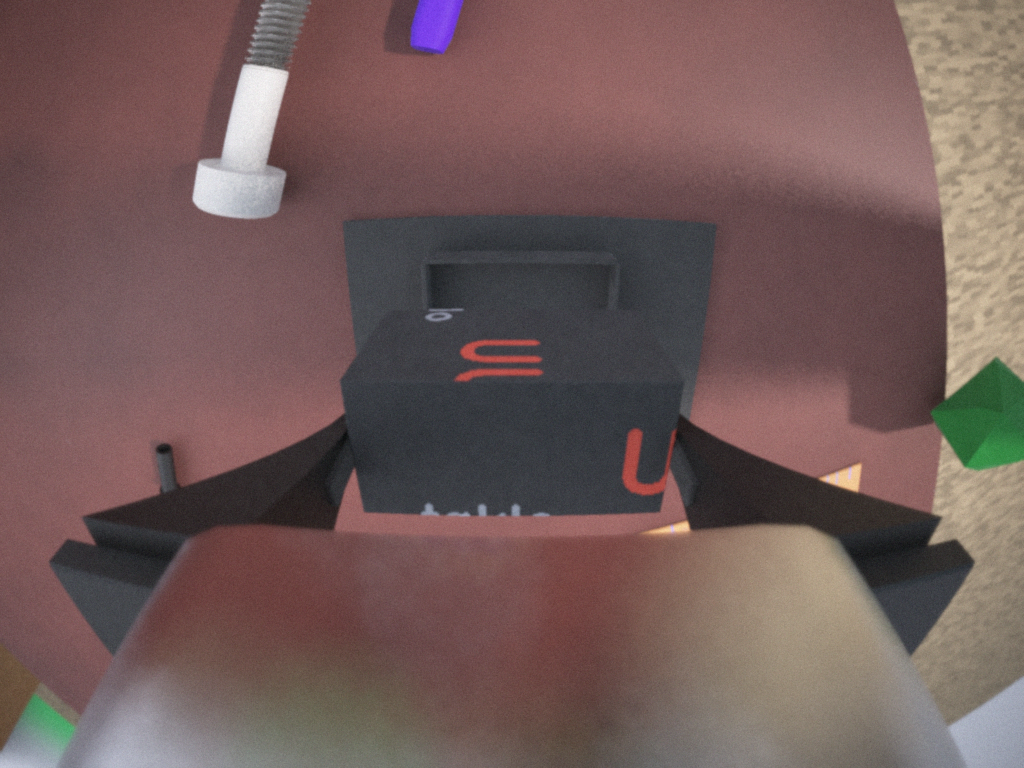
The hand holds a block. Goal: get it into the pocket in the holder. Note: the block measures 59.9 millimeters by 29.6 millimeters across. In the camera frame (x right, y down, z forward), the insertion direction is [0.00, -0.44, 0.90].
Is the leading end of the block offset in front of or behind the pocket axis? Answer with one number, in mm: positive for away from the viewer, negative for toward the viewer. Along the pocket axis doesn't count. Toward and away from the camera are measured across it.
+0.9
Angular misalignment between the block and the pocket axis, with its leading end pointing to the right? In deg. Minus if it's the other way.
0
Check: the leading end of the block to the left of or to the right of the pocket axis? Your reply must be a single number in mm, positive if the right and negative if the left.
-2.9
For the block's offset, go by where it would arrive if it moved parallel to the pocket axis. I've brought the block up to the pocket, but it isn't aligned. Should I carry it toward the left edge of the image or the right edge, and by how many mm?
The right edge, 2.9 mm
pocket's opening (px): (520, 308)
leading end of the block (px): (512, 365)
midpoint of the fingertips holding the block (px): (512, 419)
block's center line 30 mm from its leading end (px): (512, 427)
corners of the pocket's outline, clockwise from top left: (425, 264), (615, 264), (609, 352), (430, 352)
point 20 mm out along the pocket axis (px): (521, 329)
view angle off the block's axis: 24°
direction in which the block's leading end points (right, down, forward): [0.00, -0.44, 0.90]
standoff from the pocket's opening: 42.9 mm
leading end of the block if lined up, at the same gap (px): (523, 361)
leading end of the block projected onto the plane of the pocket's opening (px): (511, 311)
